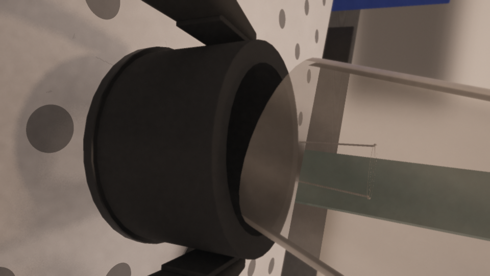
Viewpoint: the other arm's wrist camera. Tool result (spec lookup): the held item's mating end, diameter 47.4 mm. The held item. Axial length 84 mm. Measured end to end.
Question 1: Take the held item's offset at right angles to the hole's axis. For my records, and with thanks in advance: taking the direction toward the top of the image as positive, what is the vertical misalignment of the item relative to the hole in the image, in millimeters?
+1 mm
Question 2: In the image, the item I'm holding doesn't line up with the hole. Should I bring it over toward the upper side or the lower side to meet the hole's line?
lower
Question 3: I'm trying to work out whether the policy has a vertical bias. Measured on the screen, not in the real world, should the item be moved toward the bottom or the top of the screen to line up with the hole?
Bottom
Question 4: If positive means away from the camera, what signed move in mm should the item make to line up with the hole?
+5 mm
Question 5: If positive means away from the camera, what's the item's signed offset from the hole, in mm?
-5 mm
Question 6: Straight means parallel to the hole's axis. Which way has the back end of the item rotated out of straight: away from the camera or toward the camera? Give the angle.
Toward the camera, 4°
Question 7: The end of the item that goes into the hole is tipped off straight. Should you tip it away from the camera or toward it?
toward
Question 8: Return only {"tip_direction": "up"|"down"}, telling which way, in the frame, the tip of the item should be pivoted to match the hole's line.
{"tip_direction": "down"}
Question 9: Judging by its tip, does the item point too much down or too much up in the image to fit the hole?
up
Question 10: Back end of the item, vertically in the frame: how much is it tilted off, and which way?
19°, down
